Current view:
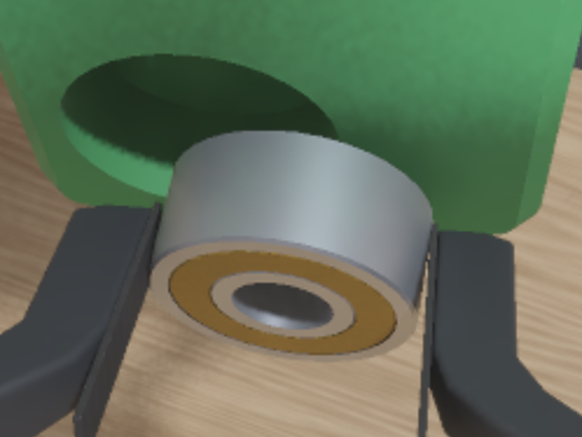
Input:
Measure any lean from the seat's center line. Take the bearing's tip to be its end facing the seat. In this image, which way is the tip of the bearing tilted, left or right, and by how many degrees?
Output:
Right, 4.0 degrees
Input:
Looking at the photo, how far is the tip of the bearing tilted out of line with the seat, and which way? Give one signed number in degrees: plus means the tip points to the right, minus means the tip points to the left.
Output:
4.0°
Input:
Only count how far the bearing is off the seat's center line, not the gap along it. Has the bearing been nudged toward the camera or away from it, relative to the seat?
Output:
Away from it
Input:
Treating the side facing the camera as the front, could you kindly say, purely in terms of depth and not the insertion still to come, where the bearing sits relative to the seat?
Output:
Behind it
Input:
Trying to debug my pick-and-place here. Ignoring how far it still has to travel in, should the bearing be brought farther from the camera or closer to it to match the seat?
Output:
Closer
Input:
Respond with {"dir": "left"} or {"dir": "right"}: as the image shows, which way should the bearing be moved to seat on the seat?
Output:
{"dir": "left"}
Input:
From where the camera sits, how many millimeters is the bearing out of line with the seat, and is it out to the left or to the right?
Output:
9 mm, to the right
